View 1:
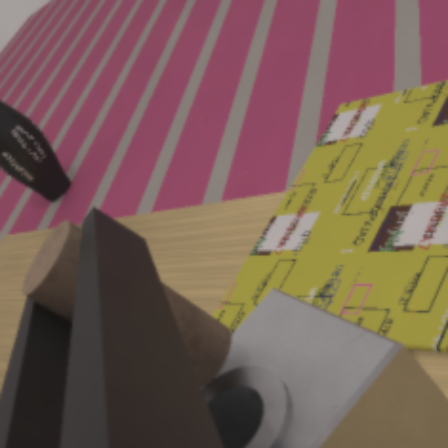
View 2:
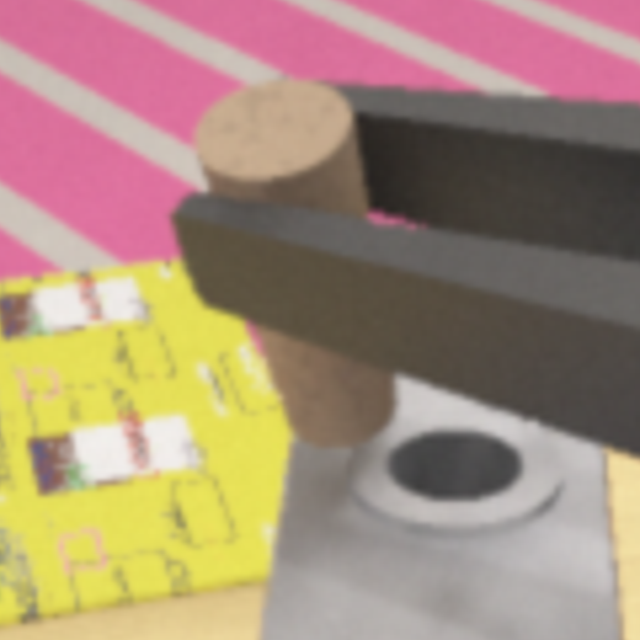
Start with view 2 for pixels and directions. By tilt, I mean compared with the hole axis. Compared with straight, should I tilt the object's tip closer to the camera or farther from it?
Closer to the camera.

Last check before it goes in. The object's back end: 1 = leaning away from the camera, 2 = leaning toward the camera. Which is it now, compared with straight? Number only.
2

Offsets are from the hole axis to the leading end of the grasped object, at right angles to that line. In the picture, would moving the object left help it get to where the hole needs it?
No

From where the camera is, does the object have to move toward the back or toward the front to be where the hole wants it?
front

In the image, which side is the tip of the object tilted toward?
Right
